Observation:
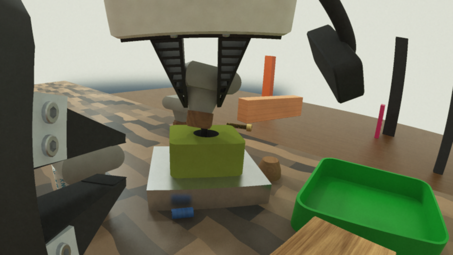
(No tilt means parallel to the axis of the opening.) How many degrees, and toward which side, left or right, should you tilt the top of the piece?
6.3 degrees, left
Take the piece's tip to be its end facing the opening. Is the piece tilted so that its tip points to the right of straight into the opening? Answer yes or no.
no
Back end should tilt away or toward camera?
toward
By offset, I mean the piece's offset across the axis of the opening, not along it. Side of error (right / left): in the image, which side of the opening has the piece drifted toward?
Left
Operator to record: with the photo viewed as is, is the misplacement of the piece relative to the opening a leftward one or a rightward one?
Leftward
